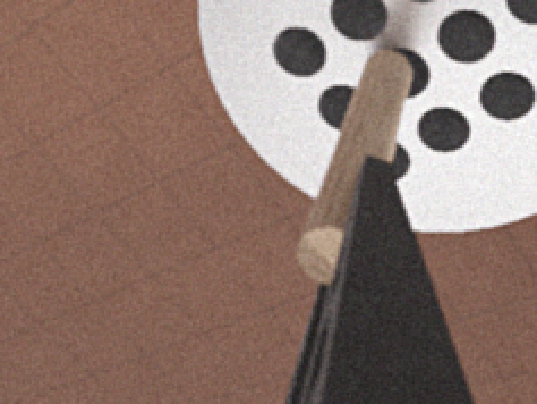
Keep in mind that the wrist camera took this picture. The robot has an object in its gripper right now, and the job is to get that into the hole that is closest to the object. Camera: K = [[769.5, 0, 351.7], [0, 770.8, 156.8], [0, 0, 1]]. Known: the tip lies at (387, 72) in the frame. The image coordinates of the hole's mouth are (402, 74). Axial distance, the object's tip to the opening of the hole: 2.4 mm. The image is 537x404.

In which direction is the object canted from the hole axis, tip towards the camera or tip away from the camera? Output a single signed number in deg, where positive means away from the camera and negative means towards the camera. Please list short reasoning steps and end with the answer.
If it were straight, the object would be seen about 28° from end-on
It's seen about 26° from end-on
Its back end leans 28 - 26 = 2° towards the camera, so its tip points away from the camera
Answer: 2

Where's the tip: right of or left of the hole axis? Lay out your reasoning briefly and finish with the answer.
Tip at (387, 72), hole at (402, 74)
Gap along the axis ≈ 2.4 mm
Pushed straight in, it lands at (388, 68)
Its miss has a component of 15.0 px left
Scale that way ≈ 4.27 px/mm
Offset = 15.0 / 4.27 = 3.5 mm
Answer: Left

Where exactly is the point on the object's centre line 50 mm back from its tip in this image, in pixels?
(351, 192)

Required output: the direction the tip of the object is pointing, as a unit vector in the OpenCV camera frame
[0.16, -0.51, 0.84]

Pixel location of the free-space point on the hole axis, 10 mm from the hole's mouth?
(396, 94)
